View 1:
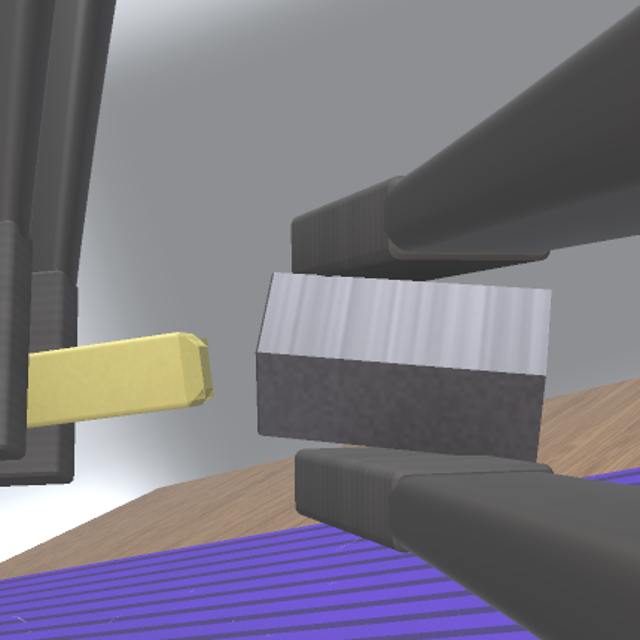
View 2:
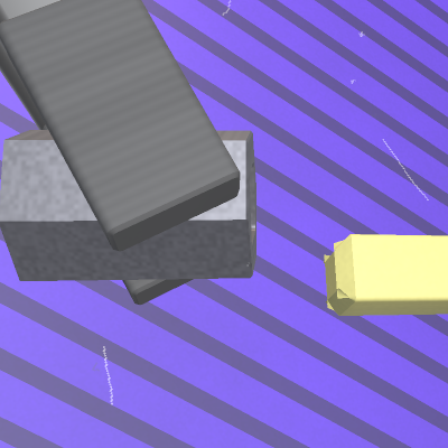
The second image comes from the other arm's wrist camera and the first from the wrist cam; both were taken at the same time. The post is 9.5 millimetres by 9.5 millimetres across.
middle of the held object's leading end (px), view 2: (252,202)
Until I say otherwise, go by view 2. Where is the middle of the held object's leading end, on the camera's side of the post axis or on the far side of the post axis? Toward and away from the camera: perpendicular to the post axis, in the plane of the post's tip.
far side
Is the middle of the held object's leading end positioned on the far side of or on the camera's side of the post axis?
far side
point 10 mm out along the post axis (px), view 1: (282,356)
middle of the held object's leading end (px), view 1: (273,355)
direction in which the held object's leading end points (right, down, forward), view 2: [0.99, -0.01, 0.10]
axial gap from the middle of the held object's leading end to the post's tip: 10.3 mm
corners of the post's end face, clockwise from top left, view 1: (195,336), (207,338), (215,396), (203,398)
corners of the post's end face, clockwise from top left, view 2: (335,240), (339,296), (325,309), (322,257)
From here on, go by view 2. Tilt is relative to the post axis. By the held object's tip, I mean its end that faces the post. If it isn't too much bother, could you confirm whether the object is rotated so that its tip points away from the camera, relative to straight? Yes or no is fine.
No
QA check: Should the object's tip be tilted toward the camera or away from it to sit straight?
The tip should be tilted 13° away from the camera.
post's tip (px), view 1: (205,367)
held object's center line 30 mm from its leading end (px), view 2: (26,203)
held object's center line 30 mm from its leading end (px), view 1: (540,377)
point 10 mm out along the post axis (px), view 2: (258,276)
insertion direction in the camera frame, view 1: [-0.97, 0.13, 0.22]
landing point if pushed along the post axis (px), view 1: (188,367)
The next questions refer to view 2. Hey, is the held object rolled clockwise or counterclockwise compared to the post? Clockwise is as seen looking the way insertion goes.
clockwise
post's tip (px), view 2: (330,276)
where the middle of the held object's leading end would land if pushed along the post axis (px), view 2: (325,204)
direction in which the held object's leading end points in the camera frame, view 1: [-0.96, -0.08, 0.27]
